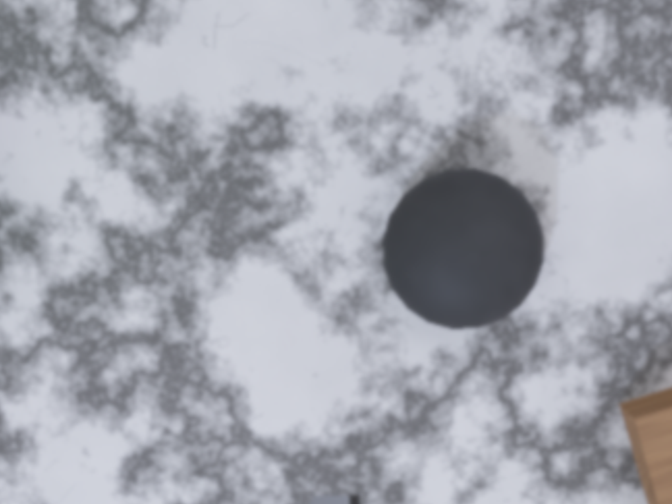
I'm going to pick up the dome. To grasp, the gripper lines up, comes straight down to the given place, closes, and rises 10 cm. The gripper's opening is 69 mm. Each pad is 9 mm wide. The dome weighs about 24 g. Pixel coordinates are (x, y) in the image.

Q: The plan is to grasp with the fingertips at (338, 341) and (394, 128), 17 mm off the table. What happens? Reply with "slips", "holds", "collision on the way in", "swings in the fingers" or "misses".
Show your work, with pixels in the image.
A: Way in: clear.
Between the pads: nothing. They close 8 mm to the side of it.
Answer: misses
